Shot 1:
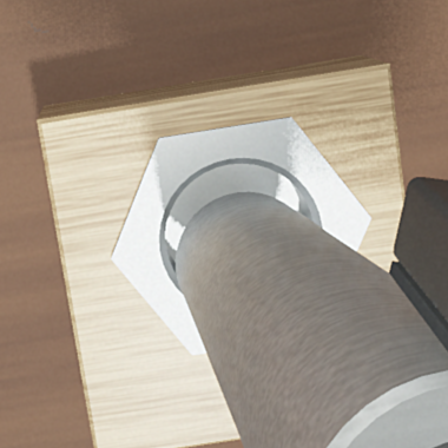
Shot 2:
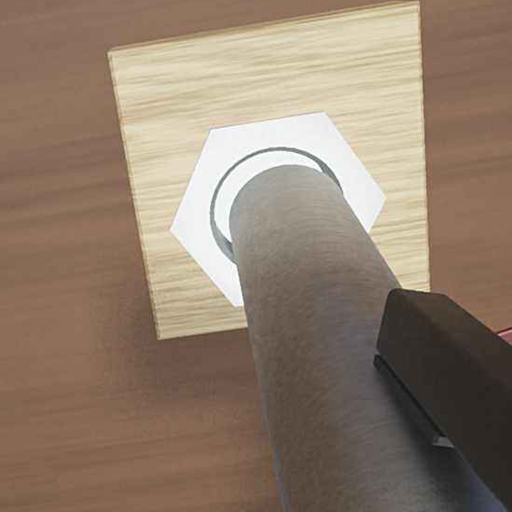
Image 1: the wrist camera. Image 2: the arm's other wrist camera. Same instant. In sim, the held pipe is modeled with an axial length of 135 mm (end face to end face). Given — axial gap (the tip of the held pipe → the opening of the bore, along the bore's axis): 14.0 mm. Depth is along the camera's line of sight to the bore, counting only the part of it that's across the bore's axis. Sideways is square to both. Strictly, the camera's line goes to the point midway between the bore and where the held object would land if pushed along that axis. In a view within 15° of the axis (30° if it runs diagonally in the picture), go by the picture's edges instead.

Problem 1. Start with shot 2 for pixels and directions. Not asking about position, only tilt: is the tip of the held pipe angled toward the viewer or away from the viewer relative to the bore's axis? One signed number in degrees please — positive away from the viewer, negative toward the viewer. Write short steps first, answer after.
If it were straight, the held pipe would be seen about 20° from end-on
It's seen about 25° from end-on
Its tail end leans 25 - 20 = 5° away from the viewer, so its tip points toward the viewer
=> -5
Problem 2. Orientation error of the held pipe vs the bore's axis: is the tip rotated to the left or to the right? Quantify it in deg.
right, 4°
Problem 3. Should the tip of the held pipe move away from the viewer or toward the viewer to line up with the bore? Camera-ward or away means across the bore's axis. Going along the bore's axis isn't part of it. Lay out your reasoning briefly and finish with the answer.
Shot 2: tip at (287, 220), bore at (277, 213)
Shot 1: tip at (246, 262), bore at (240, 238)
Let g be the gap along the axis, d the offset away from shot 2's camera, and s the offset to the right in shot 2
s ≈ 1.7 mm
In shot 2 it looks 3.2 mm out along the axis: 0.32 g + 0.95 d - 0.01 s = 3.2
In shot 1 it looks 5.9 mm out along the axis: 0.32 g - 0.95 d + 0.05 s = 5.9
Solving: g = 14.1 mm, d = -1.4 mm
=> away
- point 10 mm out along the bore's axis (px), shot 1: (246, 249)
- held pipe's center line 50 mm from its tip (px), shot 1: (289, 316)
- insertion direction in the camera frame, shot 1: [-0.01, -0.15, 0.99]
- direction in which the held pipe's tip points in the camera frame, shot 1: [-0.02, -0.05, 1.00]
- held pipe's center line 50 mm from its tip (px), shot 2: (319, 301)
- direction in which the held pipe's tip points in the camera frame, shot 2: [0.02, -0.42, 0.91]
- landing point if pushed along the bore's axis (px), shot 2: (280, 207)
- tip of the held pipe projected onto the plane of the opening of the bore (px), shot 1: (237, 246)
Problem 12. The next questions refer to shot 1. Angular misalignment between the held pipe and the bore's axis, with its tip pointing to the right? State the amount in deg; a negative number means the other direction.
-3
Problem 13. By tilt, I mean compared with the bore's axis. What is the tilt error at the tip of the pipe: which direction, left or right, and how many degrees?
Left, 3°
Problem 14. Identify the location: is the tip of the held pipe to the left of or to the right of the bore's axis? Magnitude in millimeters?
left, 1.7 mm
